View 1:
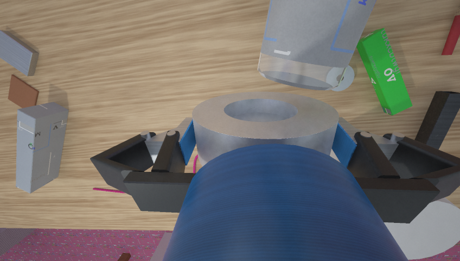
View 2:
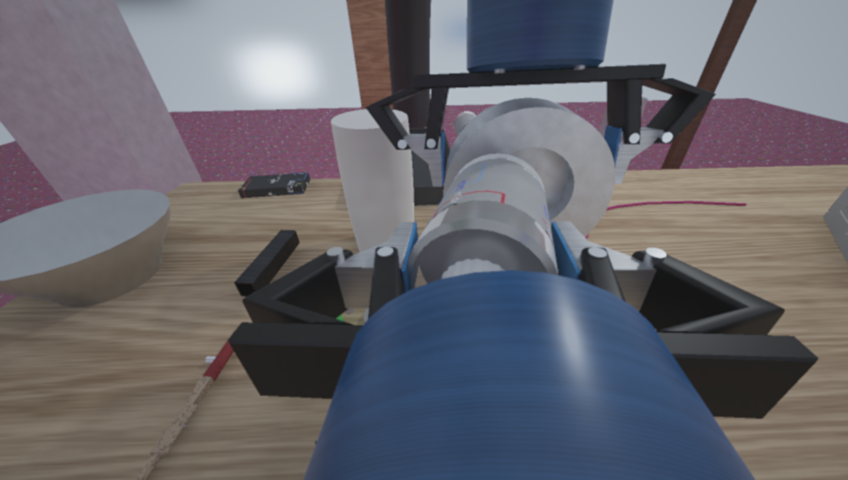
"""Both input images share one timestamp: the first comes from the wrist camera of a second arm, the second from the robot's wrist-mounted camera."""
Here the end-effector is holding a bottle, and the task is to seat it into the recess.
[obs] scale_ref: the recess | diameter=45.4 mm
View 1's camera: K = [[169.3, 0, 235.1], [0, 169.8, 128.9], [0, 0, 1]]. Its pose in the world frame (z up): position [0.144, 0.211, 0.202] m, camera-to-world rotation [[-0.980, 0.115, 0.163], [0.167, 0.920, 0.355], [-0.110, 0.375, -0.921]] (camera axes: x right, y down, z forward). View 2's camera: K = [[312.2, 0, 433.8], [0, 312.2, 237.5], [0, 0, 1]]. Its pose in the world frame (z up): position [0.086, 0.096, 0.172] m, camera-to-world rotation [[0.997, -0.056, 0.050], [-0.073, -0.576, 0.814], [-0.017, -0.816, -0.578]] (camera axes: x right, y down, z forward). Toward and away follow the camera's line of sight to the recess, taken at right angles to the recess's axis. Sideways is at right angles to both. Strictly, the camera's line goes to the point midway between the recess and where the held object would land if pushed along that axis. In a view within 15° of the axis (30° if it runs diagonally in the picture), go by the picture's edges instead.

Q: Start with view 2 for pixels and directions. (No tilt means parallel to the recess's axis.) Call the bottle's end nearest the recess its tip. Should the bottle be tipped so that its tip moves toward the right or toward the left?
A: Its tip should move toward the left.
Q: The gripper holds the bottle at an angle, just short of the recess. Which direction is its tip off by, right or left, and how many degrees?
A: Right, 8 degrees
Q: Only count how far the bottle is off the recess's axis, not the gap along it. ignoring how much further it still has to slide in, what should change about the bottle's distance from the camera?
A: make it farther
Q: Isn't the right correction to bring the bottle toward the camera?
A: No
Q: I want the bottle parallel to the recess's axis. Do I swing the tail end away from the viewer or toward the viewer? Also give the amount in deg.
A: Away, 7°
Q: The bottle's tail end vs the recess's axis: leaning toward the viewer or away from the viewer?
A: Toward
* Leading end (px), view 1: x=295, y=79
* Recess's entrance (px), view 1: x=259, y=108
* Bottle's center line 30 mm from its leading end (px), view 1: x=314, y=14
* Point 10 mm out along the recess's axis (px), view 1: x=260, y=92
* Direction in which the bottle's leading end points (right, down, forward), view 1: [-0.13, 0.86, 0.48]
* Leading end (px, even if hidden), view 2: x=496, y=198
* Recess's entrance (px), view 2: x=528, y=190
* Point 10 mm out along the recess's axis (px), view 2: x=532, y=198
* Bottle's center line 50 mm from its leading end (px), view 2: x=485, y=253
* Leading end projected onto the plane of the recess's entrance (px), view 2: x=493, y=183
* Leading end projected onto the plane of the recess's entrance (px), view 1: x=291, y=110
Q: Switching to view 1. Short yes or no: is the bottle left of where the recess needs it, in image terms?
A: No
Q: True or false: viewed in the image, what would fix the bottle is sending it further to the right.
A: False
